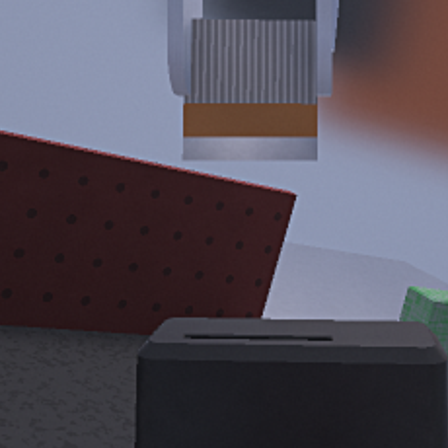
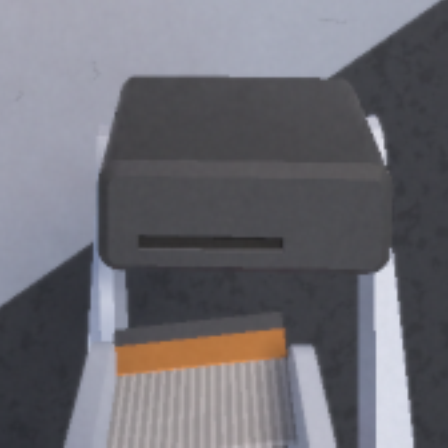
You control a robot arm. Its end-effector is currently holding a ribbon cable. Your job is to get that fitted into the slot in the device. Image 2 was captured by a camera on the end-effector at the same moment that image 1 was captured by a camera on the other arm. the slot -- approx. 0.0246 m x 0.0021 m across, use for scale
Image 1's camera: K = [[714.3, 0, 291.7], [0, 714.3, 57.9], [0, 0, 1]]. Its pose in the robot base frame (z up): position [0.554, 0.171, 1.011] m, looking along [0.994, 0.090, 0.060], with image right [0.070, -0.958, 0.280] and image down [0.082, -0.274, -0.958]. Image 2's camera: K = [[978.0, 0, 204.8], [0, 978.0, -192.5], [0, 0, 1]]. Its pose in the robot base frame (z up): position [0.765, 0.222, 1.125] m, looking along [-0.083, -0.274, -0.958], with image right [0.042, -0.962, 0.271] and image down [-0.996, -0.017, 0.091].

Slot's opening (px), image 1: (257, 337)
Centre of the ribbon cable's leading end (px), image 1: (250, 160)
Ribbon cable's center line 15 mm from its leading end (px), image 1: (251, 75)
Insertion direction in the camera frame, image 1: [0.00, 1.00, -0.10]
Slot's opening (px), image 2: (210, 243)
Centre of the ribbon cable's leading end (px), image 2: (198, 324)
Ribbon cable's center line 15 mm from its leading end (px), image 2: (196, 395)
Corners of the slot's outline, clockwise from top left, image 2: (138, 236), (282, 239), (282, 250), (138, 248)
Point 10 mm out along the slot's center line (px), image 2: (210, 275)
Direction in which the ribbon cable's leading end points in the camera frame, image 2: [0.01, -0.07, 1.00]
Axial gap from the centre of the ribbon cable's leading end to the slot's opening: 29.3 mm
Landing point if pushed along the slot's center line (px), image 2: (200, 223)
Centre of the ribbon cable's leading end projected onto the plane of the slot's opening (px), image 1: (248, 331)
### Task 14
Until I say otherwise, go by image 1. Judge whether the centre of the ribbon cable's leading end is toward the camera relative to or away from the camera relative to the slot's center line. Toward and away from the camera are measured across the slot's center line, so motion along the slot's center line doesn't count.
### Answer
Away
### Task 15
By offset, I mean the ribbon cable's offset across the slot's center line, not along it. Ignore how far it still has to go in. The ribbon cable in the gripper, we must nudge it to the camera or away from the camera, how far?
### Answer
To the camera, 3.8 mm.
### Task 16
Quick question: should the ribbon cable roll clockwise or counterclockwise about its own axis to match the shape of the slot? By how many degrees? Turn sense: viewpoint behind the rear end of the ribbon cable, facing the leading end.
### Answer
7.4° clockwise
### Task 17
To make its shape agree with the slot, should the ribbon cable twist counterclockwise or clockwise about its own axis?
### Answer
Clockwise
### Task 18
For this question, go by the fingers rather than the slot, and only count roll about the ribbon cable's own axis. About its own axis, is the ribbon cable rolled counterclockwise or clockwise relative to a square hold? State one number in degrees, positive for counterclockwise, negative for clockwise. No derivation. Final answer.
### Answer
7.4
